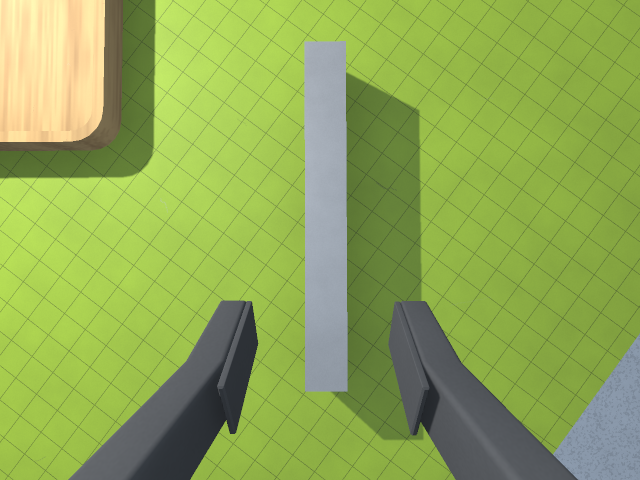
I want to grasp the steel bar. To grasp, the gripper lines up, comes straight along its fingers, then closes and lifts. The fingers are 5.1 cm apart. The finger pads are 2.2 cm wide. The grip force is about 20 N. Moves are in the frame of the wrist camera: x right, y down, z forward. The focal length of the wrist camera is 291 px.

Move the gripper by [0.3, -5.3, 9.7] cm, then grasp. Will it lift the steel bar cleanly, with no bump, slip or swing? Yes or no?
Yes

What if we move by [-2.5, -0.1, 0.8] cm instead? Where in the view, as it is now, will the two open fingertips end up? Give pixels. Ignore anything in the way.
[197, 315] and [323, 315]

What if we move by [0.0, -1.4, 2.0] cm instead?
[266, 278] and [380, 279]

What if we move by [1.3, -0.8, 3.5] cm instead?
[297, 286] and [400, 286]

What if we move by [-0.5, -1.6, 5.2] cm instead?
[266, 267] and [358, 267]

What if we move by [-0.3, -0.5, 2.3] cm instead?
[259, 296] and [371, 297]

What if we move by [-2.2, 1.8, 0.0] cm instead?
[196, 371] and [331, 372]

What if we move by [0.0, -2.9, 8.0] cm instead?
[282, 243] and [360, 243]
